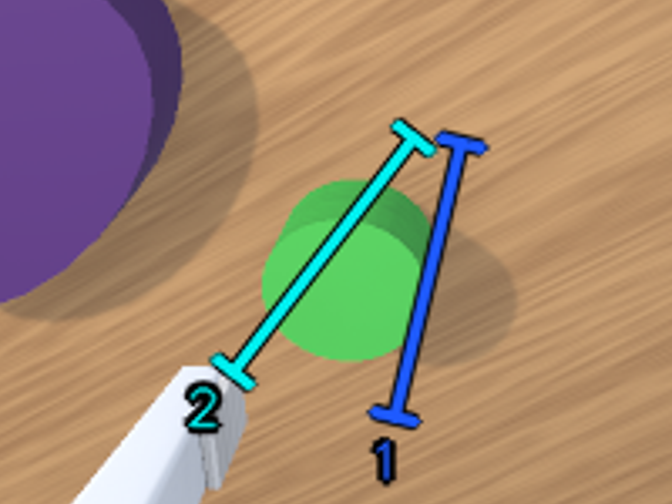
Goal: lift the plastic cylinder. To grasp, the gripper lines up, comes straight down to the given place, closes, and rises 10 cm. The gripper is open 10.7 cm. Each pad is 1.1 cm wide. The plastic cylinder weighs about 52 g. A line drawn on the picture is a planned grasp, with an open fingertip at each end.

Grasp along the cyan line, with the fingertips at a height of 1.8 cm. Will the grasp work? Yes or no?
Yes
